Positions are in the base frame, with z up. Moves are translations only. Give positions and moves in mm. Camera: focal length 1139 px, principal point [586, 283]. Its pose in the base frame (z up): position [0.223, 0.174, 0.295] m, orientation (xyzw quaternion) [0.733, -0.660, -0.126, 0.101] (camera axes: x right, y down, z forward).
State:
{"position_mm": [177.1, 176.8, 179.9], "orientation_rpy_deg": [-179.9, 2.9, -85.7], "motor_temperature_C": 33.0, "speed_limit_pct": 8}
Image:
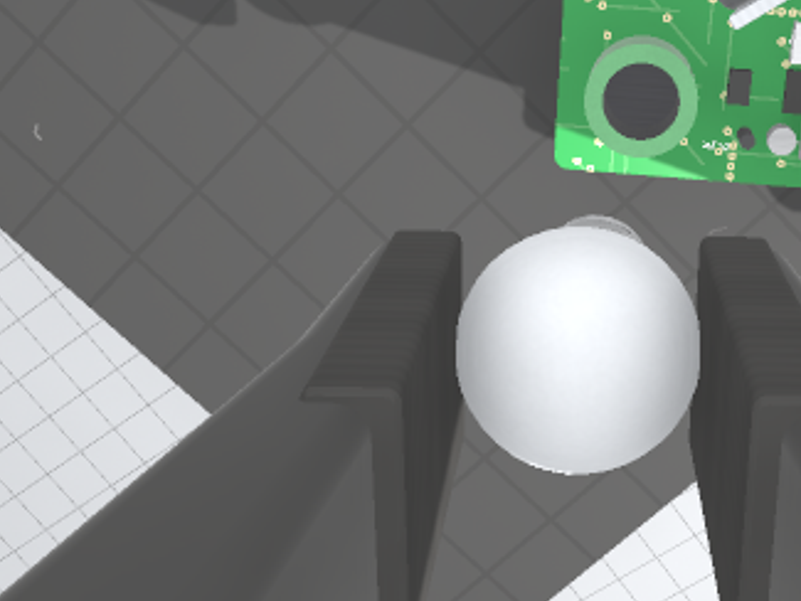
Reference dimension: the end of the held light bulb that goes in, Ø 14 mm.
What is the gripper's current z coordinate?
179.9
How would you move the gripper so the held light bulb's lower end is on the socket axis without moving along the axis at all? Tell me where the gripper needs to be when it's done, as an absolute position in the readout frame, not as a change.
[185.7, 172.4, 179.9]
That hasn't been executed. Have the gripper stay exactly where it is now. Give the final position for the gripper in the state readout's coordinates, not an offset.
[177.1, 176.8, 179.9]
